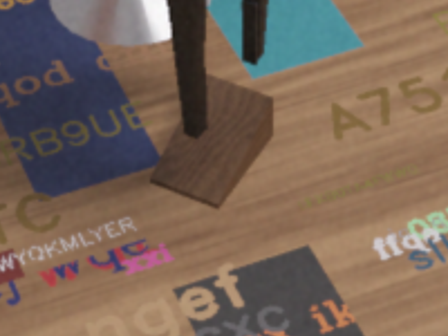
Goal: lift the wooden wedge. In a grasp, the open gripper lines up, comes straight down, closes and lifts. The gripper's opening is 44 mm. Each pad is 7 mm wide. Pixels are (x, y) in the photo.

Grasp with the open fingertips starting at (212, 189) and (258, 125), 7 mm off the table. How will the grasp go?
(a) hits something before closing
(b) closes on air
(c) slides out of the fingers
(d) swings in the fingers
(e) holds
a
